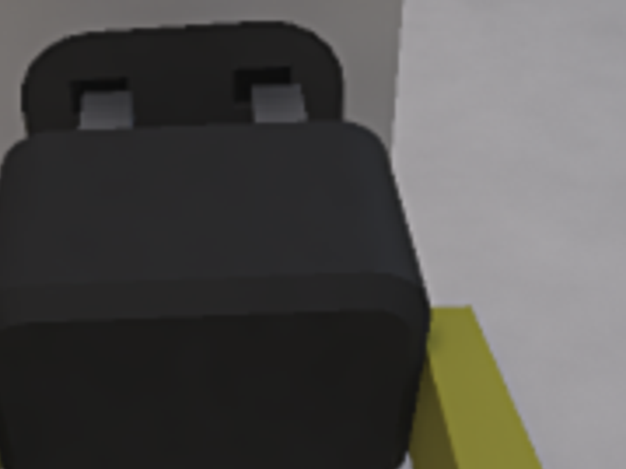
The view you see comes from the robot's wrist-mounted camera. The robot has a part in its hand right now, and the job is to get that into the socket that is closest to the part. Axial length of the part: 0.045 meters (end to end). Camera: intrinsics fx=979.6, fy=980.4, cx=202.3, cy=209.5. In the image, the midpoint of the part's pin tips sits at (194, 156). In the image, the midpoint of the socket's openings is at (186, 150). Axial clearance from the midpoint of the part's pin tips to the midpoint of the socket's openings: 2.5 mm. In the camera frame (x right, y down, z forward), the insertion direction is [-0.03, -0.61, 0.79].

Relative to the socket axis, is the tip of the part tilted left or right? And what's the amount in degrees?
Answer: 0°

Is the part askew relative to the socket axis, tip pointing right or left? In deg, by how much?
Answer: 0°

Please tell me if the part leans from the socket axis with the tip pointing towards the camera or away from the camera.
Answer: Towards

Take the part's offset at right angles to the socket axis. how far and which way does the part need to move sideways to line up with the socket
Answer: 1 mm left

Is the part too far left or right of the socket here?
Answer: right

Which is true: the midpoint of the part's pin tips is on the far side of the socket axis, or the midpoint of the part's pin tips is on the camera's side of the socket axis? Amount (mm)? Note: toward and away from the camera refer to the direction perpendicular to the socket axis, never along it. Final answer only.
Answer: Camera's side, 1 mm

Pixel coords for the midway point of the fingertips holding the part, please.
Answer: (201, 370)

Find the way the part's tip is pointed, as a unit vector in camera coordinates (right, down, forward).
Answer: [-0.03, -0.64, 0.77]

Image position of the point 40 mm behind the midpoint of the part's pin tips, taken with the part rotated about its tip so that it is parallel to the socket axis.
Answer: (204, 369)

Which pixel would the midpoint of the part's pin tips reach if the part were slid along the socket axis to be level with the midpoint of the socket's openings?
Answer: (194, 146)

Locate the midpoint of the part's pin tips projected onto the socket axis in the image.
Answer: (187, 160)
